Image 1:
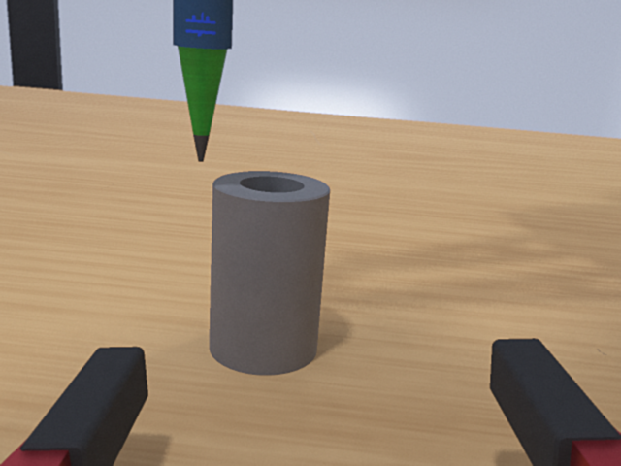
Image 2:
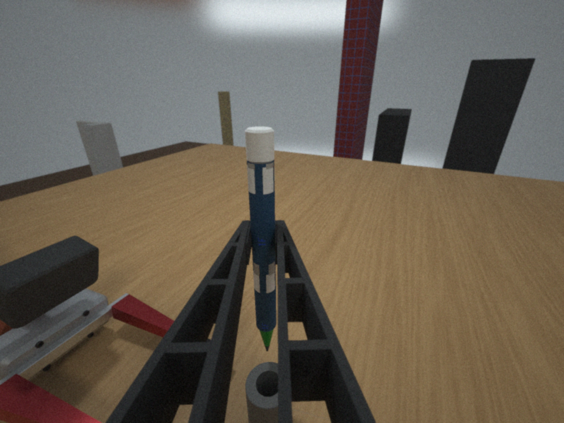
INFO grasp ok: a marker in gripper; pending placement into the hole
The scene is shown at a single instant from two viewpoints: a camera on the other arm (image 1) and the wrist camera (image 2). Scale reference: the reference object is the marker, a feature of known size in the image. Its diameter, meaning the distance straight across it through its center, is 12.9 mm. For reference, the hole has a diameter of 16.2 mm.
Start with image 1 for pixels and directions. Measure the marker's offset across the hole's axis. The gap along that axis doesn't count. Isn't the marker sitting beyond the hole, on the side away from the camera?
No
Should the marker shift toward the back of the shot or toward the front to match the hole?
Toward the back
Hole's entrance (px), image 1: (272, 184)
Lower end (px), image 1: (200, 161)
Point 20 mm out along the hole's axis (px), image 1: (276, 102)
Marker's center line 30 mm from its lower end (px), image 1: (203, 26)
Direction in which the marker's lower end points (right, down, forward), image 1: [-0.07, 0.95, 0.32]
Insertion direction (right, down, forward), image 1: [-0.07, 0.95, 0.32]
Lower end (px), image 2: (267, 350)
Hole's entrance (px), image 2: (268, 383)
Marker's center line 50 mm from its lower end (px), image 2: (265, 294)
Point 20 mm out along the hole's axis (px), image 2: (267, 362)
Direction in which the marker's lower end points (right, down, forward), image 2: [0.00, 0.90, 0.43]
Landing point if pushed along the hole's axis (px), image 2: (267, 356)
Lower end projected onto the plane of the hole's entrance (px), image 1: (200, 187)
